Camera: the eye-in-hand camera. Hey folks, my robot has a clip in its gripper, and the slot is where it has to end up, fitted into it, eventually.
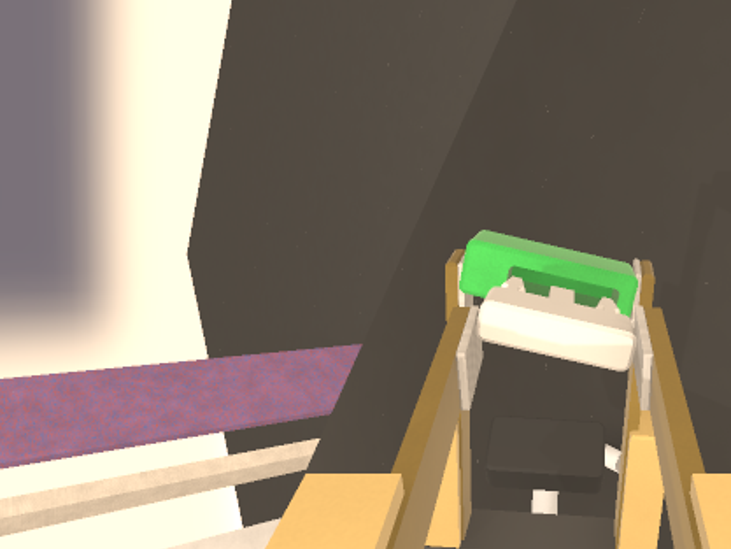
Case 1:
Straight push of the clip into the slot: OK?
Yes. It's lined up and straight, so push it straight in.
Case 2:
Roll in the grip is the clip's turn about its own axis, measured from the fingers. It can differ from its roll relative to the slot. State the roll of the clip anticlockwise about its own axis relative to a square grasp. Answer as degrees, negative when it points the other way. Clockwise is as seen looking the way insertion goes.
-13
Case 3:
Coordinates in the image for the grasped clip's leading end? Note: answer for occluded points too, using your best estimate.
[559, 299]
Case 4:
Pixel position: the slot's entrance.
[562, 290]
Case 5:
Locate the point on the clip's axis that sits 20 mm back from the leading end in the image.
[558, 318]
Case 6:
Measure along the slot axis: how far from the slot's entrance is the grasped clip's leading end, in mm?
Can't tell exactly from nearly end-on: roughly 7 to 27 mm. A side view would settle it.
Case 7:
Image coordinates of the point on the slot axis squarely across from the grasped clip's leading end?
[561, 300]
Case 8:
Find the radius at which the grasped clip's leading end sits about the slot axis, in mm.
0.7 mm
